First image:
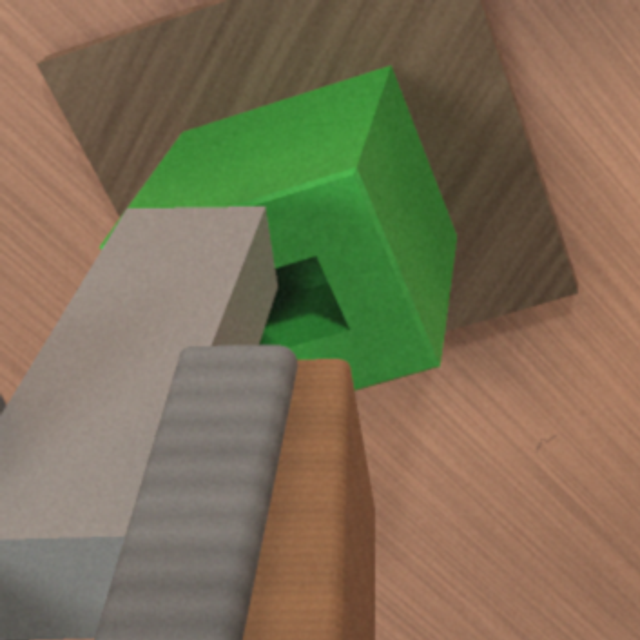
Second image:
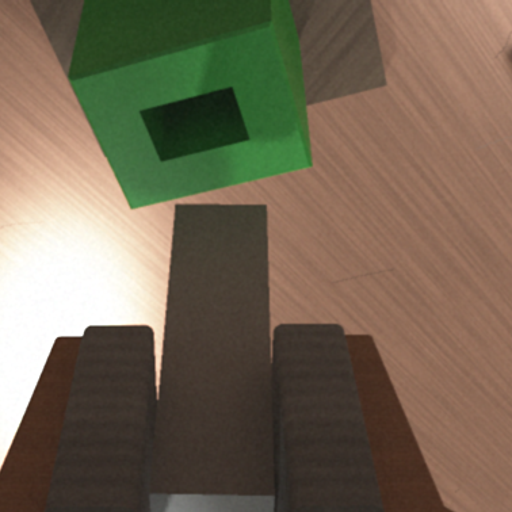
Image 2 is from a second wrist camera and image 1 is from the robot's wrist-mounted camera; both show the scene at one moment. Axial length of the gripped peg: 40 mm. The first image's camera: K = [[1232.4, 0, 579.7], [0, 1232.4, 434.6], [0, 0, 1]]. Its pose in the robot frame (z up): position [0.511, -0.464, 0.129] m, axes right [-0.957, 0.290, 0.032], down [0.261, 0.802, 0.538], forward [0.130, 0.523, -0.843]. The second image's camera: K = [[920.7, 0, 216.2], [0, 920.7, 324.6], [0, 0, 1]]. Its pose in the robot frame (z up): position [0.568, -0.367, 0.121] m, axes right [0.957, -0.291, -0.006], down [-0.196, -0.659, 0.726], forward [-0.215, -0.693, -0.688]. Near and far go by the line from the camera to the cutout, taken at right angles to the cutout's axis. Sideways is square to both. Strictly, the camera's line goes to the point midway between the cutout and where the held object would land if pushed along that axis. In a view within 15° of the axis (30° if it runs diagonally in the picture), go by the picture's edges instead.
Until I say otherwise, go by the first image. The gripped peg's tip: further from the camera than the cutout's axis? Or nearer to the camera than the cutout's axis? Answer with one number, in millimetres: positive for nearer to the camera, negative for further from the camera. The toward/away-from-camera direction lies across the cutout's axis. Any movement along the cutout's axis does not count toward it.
6.4
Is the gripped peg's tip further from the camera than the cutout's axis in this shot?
no
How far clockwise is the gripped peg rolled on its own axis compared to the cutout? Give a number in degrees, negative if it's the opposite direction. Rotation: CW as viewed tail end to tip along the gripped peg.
17
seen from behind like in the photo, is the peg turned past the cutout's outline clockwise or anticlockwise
clockwise
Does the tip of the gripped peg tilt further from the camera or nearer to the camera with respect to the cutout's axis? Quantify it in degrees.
nearer, 1°
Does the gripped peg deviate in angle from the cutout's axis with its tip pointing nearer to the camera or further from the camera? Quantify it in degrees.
nearer, 1°
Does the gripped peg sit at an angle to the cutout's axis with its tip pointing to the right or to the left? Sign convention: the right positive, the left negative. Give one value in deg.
-2
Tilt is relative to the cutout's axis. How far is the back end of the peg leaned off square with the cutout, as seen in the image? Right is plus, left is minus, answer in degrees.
2°
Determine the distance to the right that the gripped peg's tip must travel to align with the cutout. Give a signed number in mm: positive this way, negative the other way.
7.1
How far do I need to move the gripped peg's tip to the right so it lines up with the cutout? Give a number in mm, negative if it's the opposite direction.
7.1
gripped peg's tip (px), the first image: (203,248)
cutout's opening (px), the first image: (274,310)
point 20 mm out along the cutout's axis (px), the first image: (226,435)
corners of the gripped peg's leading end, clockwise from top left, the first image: (126,208), (265,206), (277,286), (144,289)
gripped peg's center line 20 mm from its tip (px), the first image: (140,386)
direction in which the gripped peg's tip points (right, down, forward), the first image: [-0.05, -0.57, 0.82]
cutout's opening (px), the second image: (195,125)
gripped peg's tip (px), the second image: (220,227)
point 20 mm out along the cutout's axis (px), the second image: (190,241)
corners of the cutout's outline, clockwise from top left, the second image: (138,110), (232,86), (250,139), (160,162)
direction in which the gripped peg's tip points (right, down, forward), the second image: [0.02, -0.70, 0.71]
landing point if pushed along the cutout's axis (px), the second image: (221,188)
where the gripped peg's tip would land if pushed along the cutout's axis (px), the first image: (223,212)
